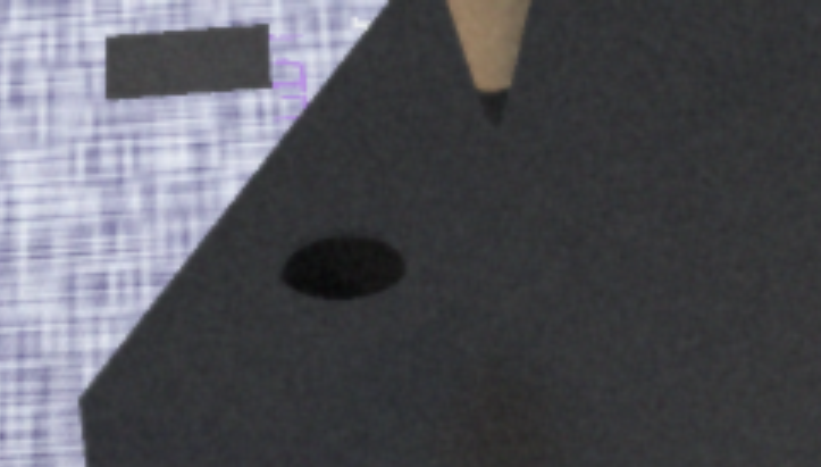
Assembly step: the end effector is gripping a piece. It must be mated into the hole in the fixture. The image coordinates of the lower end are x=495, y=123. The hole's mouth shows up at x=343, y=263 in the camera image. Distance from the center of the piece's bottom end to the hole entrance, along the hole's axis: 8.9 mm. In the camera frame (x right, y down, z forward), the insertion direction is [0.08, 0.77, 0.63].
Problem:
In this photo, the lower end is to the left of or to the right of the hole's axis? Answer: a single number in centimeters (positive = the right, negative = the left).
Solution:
1.0
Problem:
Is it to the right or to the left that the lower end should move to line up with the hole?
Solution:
left
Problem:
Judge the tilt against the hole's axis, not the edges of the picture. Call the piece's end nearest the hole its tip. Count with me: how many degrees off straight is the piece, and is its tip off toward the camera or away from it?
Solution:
9.7 degrees, toward the camera.
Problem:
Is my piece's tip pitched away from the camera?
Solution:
No.
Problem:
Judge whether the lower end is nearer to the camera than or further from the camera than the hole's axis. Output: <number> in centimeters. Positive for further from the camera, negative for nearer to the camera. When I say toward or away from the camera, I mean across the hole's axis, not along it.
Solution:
0.2
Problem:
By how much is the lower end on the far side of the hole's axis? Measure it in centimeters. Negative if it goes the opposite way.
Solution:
0.2
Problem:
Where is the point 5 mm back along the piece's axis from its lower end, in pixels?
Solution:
x=491, y=50
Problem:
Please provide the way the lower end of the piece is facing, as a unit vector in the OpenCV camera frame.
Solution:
[0.09, 0.87, 0.49]
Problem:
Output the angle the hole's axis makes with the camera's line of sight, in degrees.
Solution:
57.9
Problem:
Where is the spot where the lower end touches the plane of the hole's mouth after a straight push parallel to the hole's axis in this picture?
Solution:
x=498, y=240
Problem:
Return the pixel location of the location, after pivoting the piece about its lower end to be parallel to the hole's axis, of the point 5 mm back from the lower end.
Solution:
x=492, y=55
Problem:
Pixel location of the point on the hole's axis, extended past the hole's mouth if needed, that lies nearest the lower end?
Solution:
x=336, y=146
